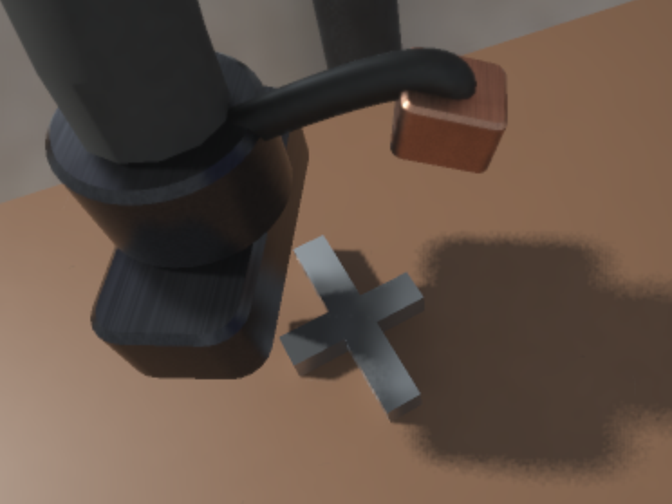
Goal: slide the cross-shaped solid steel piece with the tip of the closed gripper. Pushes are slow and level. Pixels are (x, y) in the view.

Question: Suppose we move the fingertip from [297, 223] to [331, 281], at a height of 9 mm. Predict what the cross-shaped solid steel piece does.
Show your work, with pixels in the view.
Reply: In the view, it goes mostly down.
The center of mass is at [354, 323].
The push's line passes through the center of mass.
Pushing down, through the center of mass, slides it with almost no turn.
Answer: It slides along with almost no turn.
